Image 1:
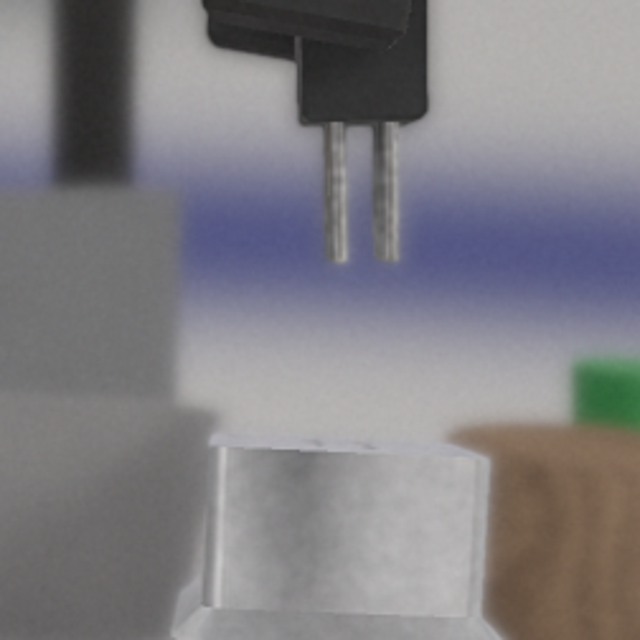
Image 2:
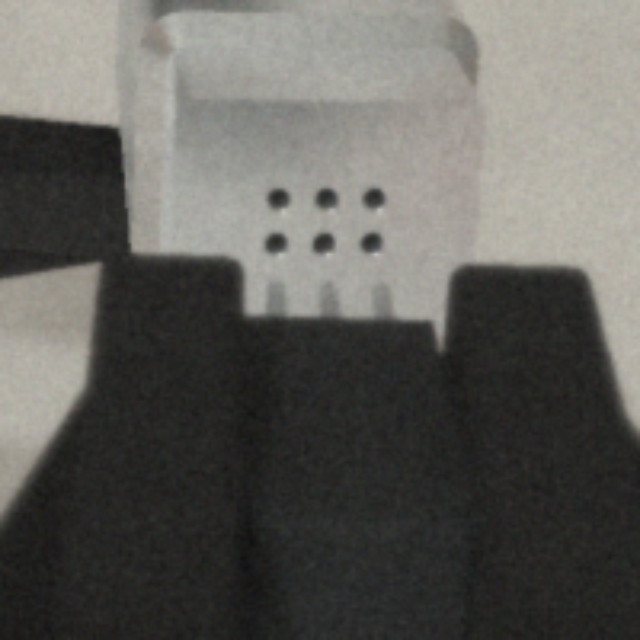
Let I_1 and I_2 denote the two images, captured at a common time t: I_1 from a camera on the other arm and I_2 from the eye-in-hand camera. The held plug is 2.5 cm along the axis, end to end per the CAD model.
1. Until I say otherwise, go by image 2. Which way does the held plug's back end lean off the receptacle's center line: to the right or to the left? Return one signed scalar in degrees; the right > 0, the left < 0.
-4
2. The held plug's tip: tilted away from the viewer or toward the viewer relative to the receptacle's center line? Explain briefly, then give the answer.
Tip at (326, 316)
20 mm back along its center line: (348, 528)
If it were straight, that would be at (393, 559)
The difference has a component of 41.3 px toward the viewer
At about 22.12 px/mm, that's 41.3 / 22.12 = 1.9 mm
Its back end leans asin(1.9 / 20) = 5° that way, so its tip points away from the viewer
Answer: Away
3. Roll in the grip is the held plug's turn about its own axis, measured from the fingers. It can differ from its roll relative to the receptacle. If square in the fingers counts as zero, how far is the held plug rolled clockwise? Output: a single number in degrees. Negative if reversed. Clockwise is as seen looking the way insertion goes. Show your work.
Across its tip, its midline runs from (267, 314) to (386, 318)
Square in the fingers, that would run from (267, 314) to (386, 318)
So it's rolled about 0°
Answer: 0
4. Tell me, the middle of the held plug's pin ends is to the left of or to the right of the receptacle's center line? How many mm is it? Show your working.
Tip at (326, 316), receptacle at (326, 222)
Gap along the axis ≈ 9.4 mm
Pushed straight in, it lands at (303, 231)
Its miss has a component of 24.2 px to the left
Scale that way ≈ 19.07 px/mm
Offset = 24.2 / 19.07 = 1.3 mm
Answer: Left, 1.3 mm
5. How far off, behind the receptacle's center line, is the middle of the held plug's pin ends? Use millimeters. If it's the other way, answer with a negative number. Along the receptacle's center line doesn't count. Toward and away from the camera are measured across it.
0.1
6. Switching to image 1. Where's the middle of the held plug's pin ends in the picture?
(361, 261)
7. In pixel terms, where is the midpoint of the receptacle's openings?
(340, 443)
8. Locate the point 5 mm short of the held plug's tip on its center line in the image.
(359, 160)
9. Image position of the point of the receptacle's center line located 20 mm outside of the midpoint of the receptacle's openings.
(359, 51)
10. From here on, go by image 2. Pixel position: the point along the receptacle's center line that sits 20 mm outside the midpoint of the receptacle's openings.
(385, 421)
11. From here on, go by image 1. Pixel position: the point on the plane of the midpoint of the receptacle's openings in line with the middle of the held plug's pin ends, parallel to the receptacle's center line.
(351, 445)
